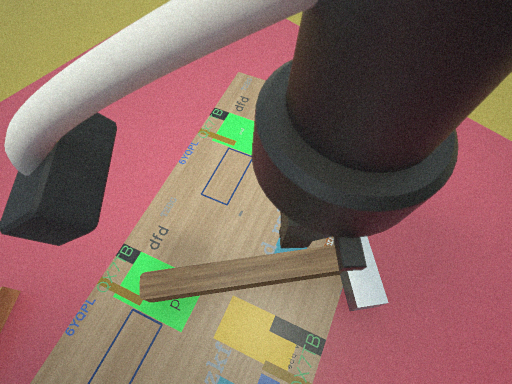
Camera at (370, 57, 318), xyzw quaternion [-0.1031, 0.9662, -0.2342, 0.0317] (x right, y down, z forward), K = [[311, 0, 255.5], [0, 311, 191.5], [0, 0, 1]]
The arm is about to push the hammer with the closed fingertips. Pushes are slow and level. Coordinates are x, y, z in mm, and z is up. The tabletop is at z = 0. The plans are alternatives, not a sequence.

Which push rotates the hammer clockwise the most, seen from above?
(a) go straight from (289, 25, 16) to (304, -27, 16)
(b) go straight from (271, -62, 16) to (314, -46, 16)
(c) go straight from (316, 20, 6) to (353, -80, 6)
(c)
